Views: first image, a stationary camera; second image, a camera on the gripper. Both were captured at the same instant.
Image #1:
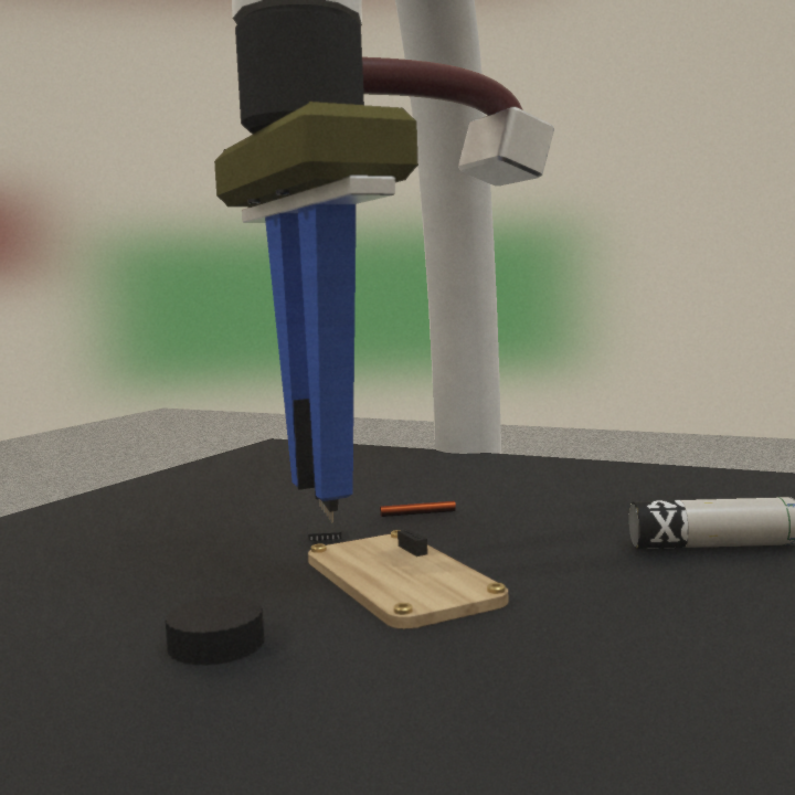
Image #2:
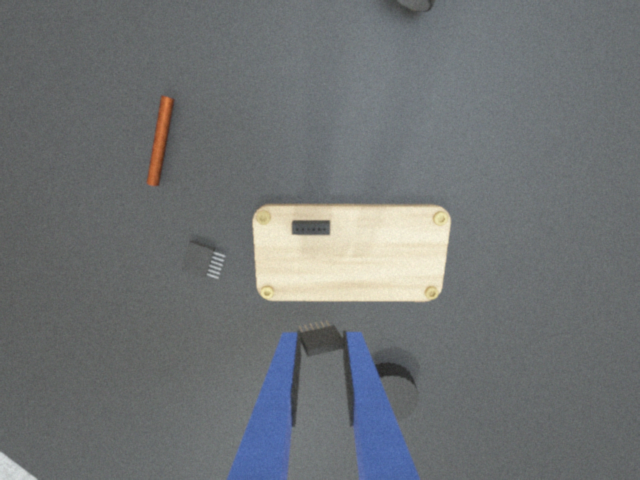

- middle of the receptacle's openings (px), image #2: (311, 229)
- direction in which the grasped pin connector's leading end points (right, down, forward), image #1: [-0.05, 0.89, 0.44]
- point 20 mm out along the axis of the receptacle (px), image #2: (309, 243)
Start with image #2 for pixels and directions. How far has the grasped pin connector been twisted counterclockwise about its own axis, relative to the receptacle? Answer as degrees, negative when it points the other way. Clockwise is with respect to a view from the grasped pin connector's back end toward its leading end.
1
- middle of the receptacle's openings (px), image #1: (412, 534)
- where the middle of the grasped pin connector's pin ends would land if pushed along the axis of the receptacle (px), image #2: (313, 306)
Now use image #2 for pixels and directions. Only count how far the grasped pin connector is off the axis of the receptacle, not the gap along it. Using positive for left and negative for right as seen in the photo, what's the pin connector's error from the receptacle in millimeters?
-3.2 mm
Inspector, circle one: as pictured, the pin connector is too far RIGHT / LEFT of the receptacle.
Right
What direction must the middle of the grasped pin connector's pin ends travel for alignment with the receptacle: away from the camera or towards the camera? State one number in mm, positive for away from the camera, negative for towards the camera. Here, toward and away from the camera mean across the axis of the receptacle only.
-40.0
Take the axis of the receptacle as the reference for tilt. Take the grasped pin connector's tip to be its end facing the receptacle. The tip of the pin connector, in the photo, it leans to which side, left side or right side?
left
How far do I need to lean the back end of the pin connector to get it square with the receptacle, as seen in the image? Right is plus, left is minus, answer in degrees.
-19°
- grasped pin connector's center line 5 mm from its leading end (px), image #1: (326, 503)
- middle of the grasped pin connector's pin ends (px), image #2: (312, 323)
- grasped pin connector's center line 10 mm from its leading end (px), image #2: (319, 336)
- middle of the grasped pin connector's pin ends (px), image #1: (326, 514)
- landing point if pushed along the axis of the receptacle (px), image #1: (327, 550)
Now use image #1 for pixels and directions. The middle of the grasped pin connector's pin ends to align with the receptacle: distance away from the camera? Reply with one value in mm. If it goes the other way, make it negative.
17.1
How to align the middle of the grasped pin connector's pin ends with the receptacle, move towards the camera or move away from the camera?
away
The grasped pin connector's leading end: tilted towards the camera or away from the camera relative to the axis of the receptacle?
away
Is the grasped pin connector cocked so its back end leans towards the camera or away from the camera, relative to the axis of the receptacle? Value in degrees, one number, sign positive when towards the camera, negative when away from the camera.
19
